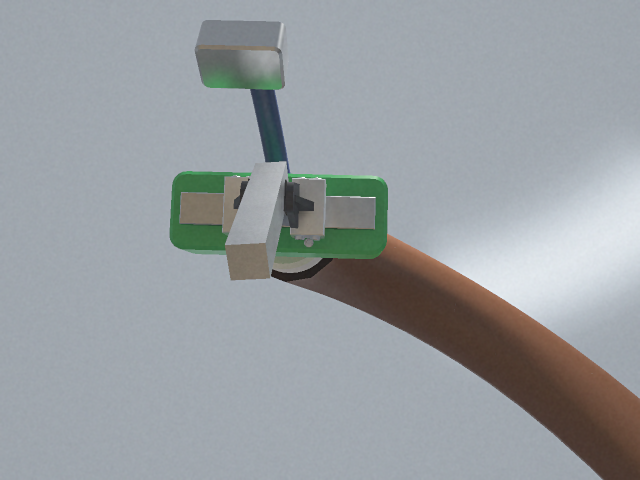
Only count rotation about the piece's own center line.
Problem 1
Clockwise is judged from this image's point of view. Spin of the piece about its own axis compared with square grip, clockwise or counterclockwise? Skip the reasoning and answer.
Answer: Counterclockwise

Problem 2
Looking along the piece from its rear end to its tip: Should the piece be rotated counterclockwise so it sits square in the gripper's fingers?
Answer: Yes

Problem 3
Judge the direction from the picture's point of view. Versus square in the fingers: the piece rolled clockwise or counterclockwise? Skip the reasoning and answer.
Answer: Counterclockwise
